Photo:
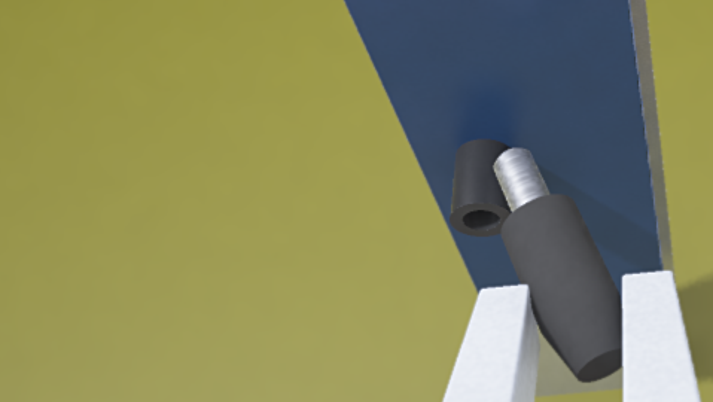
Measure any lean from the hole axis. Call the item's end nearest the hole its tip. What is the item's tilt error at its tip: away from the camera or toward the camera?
The tip is off by 3° away from the camera.

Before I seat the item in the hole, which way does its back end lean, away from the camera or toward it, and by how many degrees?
Toward the camera, by 3 degrees.

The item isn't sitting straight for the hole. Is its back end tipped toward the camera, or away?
Toward

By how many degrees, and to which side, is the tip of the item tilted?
21° to the left

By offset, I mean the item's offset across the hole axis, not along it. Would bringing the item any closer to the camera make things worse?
Yes

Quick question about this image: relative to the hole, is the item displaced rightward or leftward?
It's displaced rightward.

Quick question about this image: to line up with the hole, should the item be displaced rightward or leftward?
It should be displaced leftward.

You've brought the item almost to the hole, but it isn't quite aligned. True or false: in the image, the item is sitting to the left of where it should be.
False
